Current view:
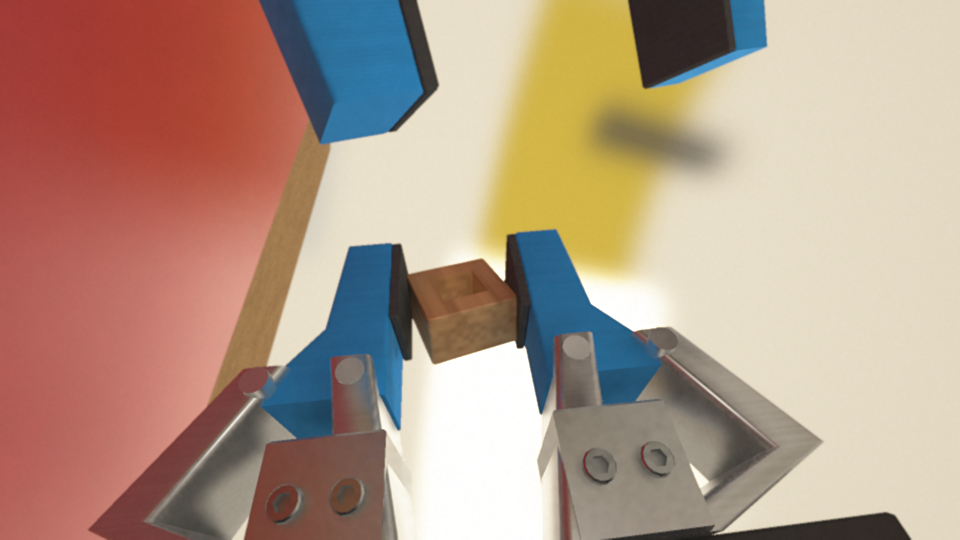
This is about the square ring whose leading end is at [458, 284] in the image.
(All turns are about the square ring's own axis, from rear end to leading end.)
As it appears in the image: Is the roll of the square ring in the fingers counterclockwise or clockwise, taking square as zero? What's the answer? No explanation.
Counterclockwise

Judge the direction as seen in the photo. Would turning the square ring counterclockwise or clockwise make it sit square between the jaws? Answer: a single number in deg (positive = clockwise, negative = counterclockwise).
16.6

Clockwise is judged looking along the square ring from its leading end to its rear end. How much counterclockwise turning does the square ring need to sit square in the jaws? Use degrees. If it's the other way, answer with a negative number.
-16.6

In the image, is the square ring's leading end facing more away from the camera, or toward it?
Toward

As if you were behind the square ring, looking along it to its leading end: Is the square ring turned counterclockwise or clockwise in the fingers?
Clockwise
